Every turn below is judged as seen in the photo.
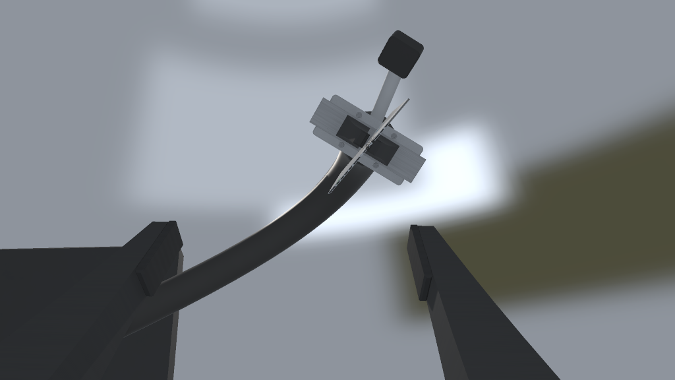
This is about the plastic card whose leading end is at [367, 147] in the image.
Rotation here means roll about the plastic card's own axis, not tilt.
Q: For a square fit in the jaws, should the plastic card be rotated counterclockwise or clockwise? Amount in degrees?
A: counterclockwise, 9°
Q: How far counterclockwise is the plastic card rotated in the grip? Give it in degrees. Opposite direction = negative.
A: -9
